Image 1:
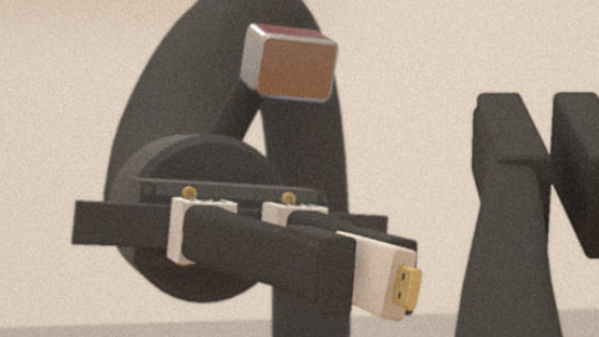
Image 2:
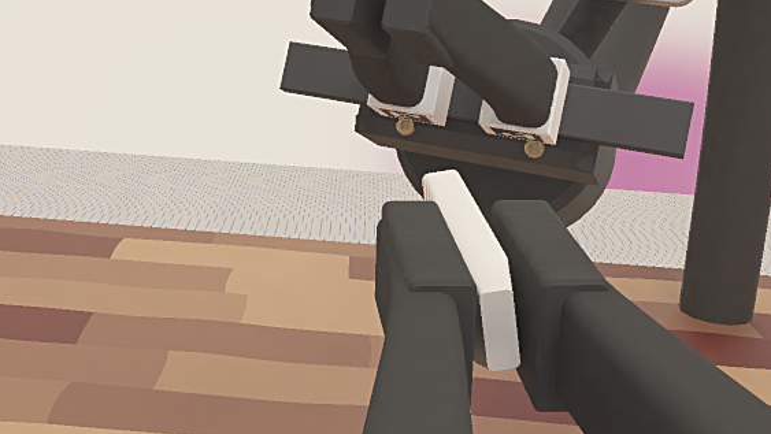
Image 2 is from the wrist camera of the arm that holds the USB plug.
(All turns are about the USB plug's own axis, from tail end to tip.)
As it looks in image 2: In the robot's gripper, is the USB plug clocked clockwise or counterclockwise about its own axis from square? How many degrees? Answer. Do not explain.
Counterclockwise, 9.0°
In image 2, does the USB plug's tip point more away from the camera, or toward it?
Away
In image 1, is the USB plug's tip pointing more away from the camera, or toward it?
Toward
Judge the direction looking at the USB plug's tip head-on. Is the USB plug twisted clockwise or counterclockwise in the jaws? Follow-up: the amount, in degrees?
Clockwise, 9.0°
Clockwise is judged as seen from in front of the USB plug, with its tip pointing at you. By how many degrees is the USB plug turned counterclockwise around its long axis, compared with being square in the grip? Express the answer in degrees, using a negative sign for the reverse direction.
-9.0
